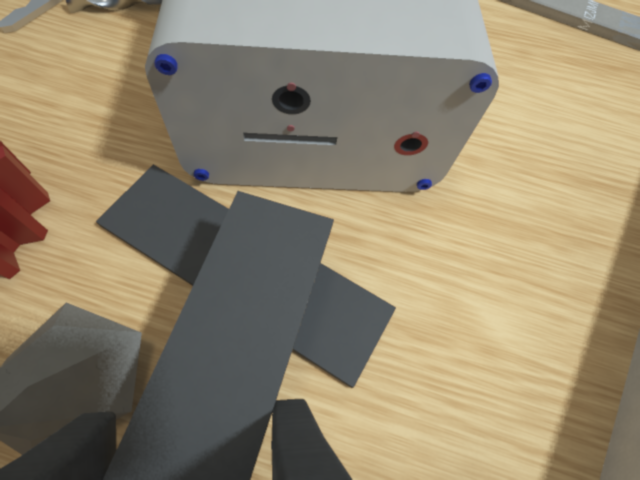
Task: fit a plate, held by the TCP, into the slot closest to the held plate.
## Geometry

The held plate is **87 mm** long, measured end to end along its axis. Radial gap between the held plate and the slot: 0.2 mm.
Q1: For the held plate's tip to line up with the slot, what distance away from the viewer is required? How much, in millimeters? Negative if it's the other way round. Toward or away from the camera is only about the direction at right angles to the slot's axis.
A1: -0.3

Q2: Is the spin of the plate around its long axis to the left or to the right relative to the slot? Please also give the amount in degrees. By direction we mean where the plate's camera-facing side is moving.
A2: 0°

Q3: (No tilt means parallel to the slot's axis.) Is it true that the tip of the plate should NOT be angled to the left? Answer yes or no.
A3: no
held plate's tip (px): (285, 207)
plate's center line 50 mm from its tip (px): (202, 418)
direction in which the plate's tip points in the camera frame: [0.29, -0.85, 0.43]
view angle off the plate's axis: 62°
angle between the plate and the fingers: 67°
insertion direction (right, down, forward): [0.01, -0.90, 0.44]
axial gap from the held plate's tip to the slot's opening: 21.2 mm
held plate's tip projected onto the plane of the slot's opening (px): (288, 139)
